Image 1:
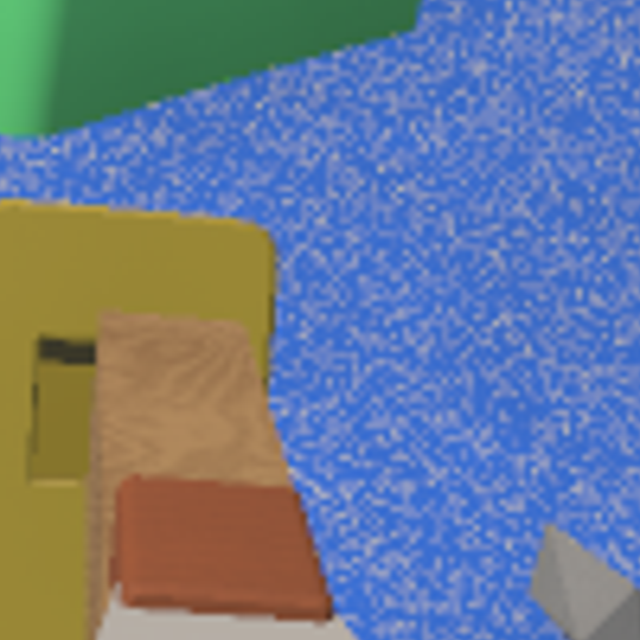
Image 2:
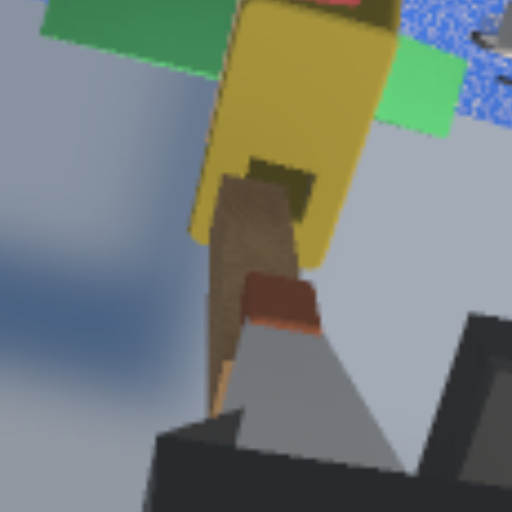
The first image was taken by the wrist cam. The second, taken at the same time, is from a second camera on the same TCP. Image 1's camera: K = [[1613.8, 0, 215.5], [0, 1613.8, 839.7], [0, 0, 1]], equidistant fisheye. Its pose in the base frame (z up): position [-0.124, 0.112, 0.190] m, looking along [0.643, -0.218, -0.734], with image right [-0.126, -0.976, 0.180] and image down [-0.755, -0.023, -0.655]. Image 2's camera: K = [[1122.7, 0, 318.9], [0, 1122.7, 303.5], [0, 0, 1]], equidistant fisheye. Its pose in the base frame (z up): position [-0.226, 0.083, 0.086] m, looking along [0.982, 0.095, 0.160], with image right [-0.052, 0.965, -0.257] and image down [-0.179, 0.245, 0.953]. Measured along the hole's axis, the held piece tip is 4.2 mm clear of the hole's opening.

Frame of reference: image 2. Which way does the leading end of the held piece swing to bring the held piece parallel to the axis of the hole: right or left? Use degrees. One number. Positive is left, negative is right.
-7
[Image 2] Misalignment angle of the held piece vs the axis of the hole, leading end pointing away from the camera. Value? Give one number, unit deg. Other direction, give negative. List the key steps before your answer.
If it were straight, the held piece would be seen about 41° from end-on
It's seen about 21° from end-on
Its back end leans 41 - 21 = 20° toward the camera, so its leading end points away from the camera
So: 20
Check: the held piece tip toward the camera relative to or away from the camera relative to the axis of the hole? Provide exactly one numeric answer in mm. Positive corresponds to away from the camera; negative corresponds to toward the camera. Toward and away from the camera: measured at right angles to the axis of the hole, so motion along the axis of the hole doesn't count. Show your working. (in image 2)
Leading end at [247, 209], hole at [275, 191]
Gap along the axis ≈ 4.2 mm
Pushed straight in, it lands at [250, 196]
Its miss has a component of 10.8 px away from the camera
Scale that way ≈ 3.68 px/mm
Offset = 10.8 / 3.68 = 2.9 mm
So: 2.9
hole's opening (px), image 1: [107, 413]
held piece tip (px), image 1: [165, 383]
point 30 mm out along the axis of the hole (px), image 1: [161, 404]
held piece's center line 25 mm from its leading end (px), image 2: [250, 258]
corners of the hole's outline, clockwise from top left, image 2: [249, 158], [314, 175], [299, 223], [237, 207]
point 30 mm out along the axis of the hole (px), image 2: [253, 291]
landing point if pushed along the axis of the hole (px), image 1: [157, 385]
